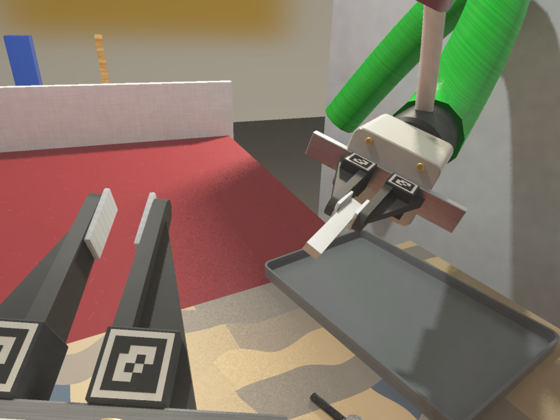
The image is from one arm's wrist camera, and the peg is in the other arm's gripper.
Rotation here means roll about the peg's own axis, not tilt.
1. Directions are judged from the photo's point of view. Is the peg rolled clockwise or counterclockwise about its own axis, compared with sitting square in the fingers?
Clockwise
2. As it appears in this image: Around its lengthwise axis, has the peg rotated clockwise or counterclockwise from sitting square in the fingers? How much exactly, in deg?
Clockwise, 10.2°
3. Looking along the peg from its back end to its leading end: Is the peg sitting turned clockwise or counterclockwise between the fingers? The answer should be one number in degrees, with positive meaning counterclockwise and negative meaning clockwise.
10.2
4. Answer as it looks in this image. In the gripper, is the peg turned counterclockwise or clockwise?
Clockwise
